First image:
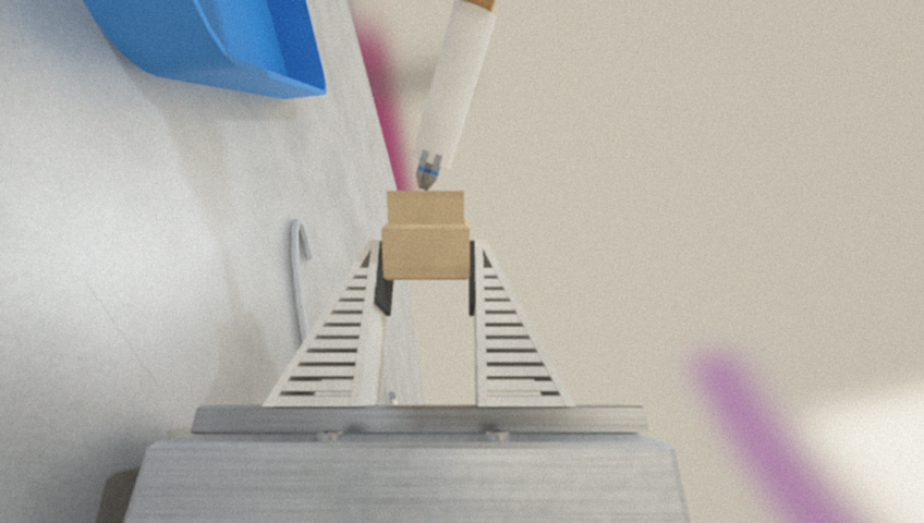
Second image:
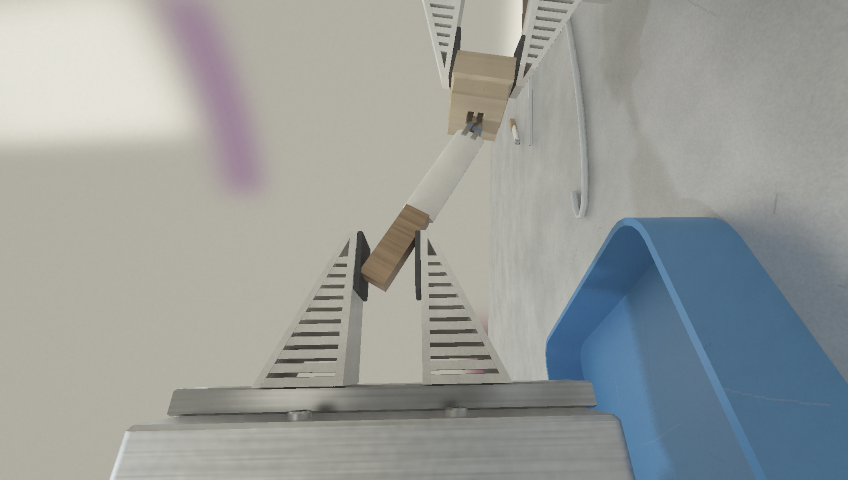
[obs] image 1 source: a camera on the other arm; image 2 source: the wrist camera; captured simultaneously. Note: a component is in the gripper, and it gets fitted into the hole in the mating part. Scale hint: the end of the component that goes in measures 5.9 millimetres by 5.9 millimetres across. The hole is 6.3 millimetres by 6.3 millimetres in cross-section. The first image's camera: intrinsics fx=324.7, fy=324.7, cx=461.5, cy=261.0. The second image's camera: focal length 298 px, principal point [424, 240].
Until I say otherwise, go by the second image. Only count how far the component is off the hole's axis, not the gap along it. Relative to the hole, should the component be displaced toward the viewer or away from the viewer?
Toward the viewer
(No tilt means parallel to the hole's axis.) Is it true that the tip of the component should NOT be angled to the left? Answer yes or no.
no
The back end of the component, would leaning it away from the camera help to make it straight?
Yes
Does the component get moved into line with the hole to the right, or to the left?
left
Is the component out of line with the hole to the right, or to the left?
right
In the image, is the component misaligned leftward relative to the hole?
No
